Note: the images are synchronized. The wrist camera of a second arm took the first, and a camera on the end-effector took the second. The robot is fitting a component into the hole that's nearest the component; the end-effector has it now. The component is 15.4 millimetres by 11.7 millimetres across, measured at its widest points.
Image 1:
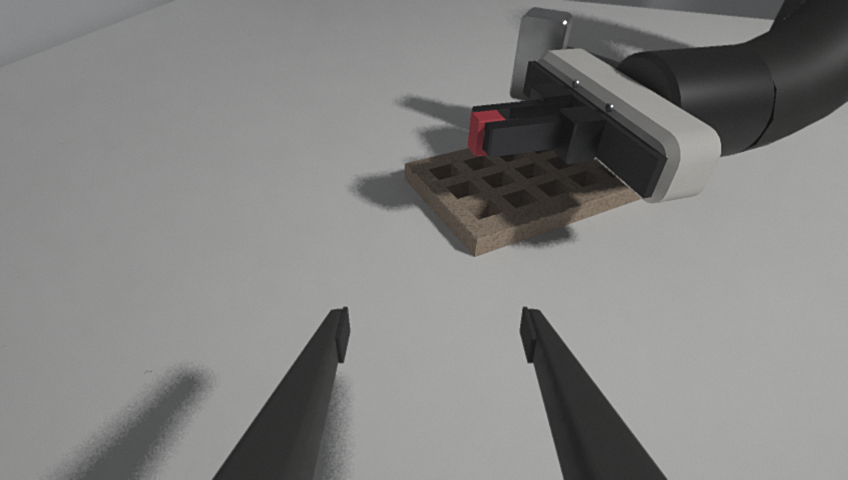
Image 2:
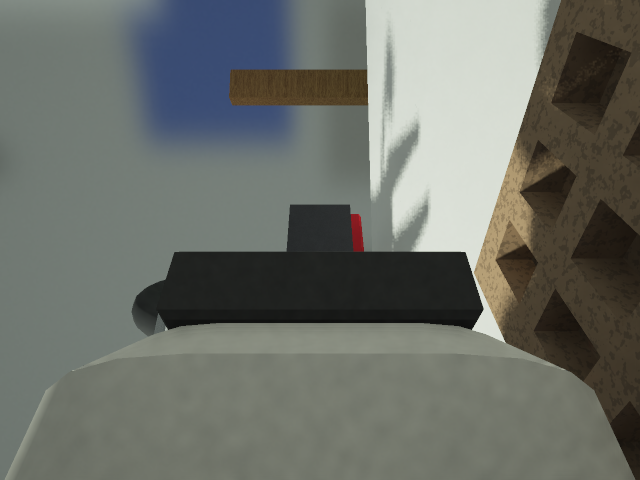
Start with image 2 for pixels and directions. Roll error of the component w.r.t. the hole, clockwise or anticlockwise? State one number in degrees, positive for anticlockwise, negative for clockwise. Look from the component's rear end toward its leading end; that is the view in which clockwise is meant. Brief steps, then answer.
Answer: Across its leading end, its midline runs from (359, 228) to (362, 264)
Matched to the hole, that would run from (359, 231) to (363, 261)
So it's rolled about 11° clockwise
Answer: -11
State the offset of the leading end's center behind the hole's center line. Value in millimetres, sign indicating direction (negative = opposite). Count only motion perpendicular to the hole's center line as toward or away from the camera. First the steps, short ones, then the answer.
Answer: Image 2: leading end at (361, 246), hole at (514, 260)
Image 1: leading end at (483, 150), hole at (484, 209)
Let g be the gap along the axis, d the offset away from image 2's camera, and s the offset downward in image 2
s ≈ -4.3 mm
In image 2 it looks 40.7 mm out along the axis: 0.9 g + 0.44 d + 0.01 s = 40.7
In image 1 it looks 32.8 mm out along the axis: 0.81 g - 0.57 d - 0.12 s = 32.8
Solving: g = 43.1 mm, d = 4.5 mm
Answer: +4.5
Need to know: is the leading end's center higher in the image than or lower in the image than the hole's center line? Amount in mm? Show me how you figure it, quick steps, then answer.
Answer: Leading end at (361, 246), hole at (514, 260)
Gap along the axis ≈ 43.0 mm
Pushed straight in, it lands at (506, 246)
Its miss has a component of 14.9 px toward the top of the picture
Scale that way ≈ 3.45 px/mm
Offset = 14.9 / 3.45 = 4.3 mm
Answer: 4.3 mm higher
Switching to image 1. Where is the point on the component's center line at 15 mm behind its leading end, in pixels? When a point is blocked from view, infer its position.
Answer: (486, 125)
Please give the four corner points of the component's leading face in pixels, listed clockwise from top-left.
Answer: (468, 147), (491, 144), (498, 153), (475, 156)
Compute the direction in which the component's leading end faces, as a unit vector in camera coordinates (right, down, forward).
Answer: [-0.04, 0.76, 0.65]
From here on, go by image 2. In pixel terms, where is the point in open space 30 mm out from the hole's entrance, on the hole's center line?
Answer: (408, 260)
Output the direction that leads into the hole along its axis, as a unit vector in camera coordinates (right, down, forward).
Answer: [1.00, 0.00, 0.00]
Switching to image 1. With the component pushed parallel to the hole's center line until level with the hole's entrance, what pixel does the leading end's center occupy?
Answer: (475, 211)
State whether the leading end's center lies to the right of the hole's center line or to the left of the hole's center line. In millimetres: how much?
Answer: 5.2 mm left
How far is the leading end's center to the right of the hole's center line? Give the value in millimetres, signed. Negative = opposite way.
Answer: -5.2
